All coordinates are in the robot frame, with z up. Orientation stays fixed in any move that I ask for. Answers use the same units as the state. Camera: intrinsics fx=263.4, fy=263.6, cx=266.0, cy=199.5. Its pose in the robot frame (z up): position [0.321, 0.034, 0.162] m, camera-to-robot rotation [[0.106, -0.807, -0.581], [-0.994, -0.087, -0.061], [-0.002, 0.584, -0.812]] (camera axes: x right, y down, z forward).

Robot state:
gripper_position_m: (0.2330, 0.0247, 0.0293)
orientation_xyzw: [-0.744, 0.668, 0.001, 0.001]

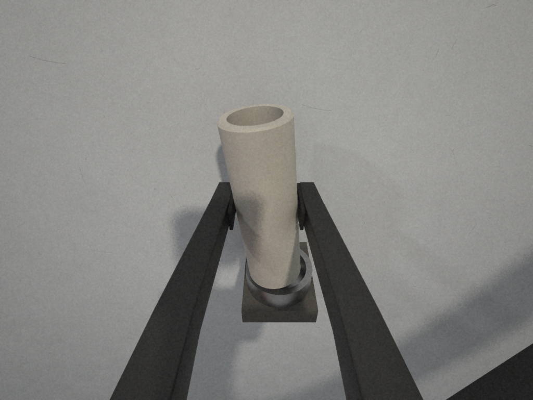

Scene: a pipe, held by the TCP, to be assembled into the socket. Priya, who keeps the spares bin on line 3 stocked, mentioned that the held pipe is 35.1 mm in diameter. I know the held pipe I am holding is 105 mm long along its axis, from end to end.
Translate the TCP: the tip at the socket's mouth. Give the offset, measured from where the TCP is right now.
(-0.0033, -0.0035, -0.0040)
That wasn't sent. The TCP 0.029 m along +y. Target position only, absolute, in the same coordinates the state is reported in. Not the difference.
(0.2330, 0.0537, 0.0293)
